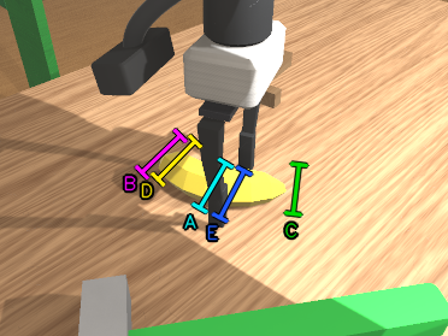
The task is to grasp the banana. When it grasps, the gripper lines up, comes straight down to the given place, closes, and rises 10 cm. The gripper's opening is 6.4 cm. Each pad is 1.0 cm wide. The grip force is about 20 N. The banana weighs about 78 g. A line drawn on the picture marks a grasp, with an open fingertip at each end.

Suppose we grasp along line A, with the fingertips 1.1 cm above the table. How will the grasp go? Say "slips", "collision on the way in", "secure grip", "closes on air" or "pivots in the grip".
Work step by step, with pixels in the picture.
Open fingertips: (199, 208) and (225, 163)
Way in: clear.
The fingers overlap it by 1.9 cm from their tips.
Width at the pads: 3.6 cm
Once gripped, the pads press on it head-on.
Weight: about 78 g
Center of mass: (213, 180), 0.7 cm horizontally from the middle of where it's gripped
The pads can hold that.
Answer: secure grip
